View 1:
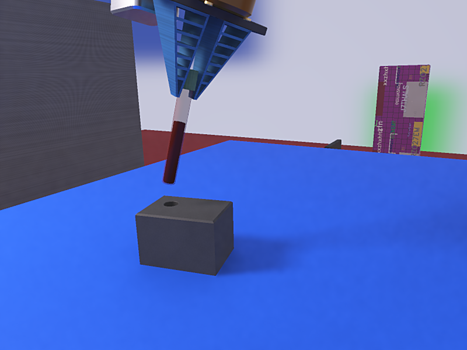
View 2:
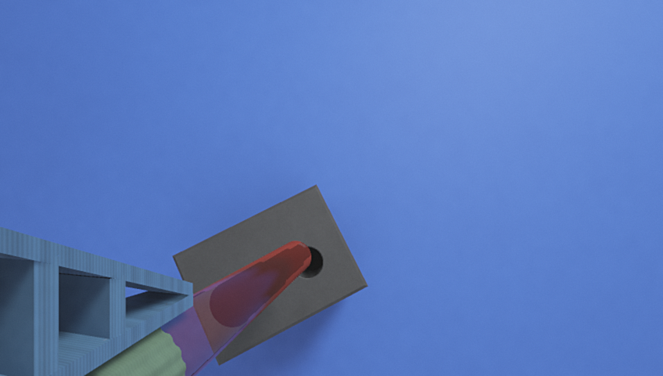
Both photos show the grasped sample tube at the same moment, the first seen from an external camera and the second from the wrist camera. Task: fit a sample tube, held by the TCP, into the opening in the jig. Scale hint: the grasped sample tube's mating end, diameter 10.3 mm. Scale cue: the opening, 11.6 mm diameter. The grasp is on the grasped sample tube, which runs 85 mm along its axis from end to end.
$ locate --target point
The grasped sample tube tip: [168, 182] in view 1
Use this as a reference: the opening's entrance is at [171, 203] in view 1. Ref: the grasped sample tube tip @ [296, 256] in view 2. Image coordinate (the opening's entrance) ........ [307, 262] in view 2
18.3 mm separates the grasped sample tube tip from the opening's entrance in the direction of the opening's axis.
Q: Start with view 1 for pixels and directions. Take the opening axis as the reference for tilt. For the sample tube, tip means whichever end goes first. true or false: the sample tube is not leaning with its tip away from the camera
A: false
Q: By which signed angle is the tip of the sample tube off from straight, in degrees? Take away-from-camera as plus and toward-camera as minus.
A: +3°
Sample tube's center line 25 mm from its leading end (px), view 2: [270, 275]
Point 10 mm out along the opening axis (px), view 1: [170, 191]
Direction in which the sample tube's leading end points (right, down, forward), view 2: [0.17, 0.00, 0.99]
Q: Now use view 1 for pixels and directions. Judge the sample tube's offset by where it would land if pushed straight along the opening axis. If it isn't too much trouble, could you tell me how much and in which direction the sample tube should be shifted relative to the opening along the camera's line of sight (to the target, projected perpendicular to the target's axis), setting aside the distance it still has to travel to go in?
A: 4 mm away from the camera
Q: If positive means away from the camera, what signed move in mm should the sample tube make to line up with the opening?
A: +4 mm
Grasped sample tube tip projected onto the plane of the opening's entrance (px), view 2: [300, 254]
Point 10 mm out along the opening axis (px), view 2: [306, 263]
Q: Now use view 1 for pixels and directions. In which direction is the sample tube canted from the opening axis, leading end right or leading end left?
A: Left
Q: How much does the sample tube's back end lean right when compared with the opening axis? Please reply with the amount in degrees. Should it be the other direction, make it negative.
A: 14
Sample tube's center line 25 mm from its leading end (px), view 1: [174, 151]
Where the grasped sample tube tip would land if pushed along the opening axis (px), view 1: [170, 205]
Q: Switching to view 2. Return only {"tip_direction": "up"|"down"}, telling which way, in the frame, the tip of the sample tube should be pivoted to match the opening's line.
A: {"tip_direction": "down"}
